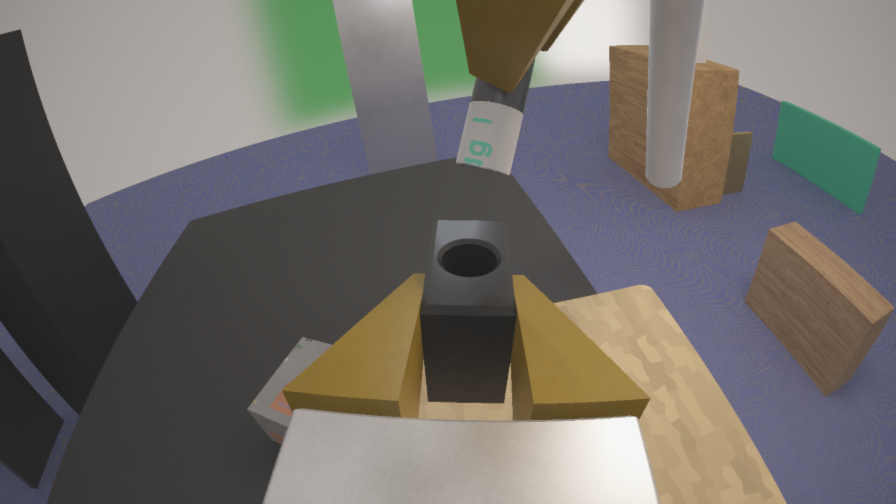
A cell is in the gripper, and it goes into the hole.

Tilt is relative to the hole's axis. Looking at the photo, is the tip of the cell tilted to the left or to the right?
To the left.

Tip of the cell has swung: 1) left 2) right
1

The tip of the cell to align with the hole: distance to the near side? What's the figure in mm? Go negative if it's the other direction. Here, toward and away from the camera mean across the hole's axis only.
14.8

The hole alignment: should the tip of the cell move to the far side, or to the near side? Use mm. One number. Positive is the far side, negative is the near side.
-14.8

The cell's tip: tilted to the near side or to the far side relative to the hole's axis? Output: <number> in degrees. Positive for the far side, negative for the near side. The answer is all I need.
-29

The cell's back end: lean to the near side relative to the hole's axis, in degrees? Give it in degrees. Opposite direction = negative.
-29

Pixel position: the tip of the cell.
[482, 169]

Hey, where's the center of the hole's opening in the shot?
[469, 256]

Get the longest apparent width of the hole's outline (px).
56 px

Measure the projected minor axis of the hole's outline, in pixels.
33 px

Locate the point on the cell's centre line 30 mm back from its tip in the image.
[499, 95]

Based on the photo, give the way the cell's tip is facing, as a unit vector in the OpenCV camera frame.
[-0.22, 0.96, 0.16]

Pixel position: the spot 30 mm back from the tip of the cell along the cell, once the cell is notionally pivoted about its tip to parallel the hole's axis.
[484, 93]

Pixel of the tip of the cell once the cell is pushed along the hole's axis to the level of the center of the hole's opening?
[480, 235]

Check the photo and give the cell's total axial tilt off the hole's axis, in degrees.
31 deg
